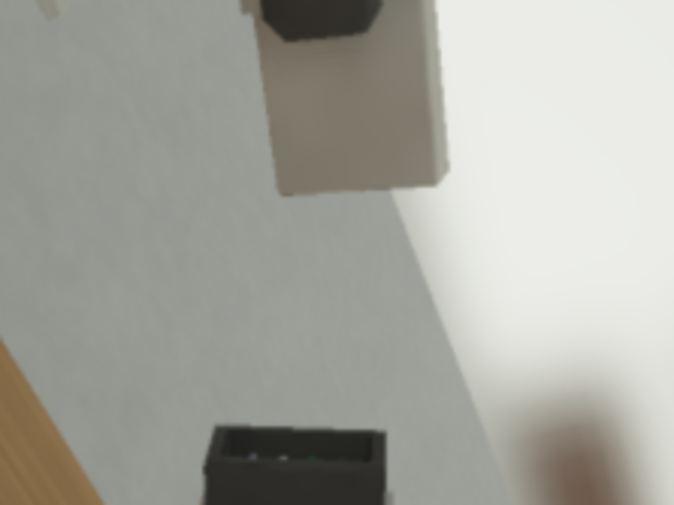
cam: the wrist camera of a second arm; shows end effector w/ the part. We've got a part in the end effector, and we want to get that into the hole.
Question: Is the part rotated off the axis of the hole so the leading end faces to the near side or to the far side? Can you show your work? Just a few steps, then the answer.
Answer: Leading end at [364, 185]
10 mm back along its center line: [351, 71]
If it were straight, that would be at [367, 71]
The difference has a component of 1.6 px to the far side
At about 2.32 px/mm, that's 1.6 / 2.32 = 0.7 mm
Its back end leans asin(0.7 / 10) = 4° that way, so its leading end points to the near side
Answer: Near side
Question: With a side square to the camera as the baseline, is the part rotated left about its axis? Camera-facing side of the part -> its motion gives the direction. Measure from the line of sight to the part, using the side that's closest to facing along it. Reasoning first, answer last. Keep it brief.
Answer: Across its leading end, its midline runs from [286, 190] to [446, 179]
Square to the camera, that would run from [282, 195] to [447, 174]
So it's rolled about 16° left
Answer: Yes
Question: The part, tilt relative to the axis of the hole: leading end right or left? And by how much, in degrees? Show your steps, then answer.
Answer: Leading end at [364, 185]
10 mm back along its center line: [351, 71]
If it were straight, that would be at [367, 71]
The difference has a component of 16.1 px left
At about 11.54 px/mm, that's 16.1 / 11.54 = 1.4 mm
Its back end leans asin(1.4 / 10) = 8° that way, so its leading end points right
Answer: Right, 8°
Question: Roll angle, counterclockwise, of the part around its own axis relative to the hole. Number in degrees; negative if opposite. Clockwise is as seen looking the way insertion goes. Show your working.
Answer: Across its leading end, its midline runs from [286, 190] to [446, 179]
Matched to the hole, that would run from [282, 194] to [447, 175]
So it's rolled about 13° clockwise
Answer: -13
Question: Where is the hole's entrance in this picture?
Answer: [297, 445]
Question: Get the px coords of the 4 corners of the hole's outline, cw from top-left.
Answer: [226, 429], [373, 434], [372, 462], [218, 456]
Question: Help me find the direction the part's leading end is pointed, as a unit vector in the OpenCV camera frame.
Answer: [0.13, 0.91, 0.40]
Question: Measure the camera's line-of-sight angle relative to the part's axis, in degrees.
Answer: 78°
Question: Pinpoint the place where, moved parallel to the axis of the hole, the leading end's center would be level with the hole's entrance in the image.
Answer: [356, 446]
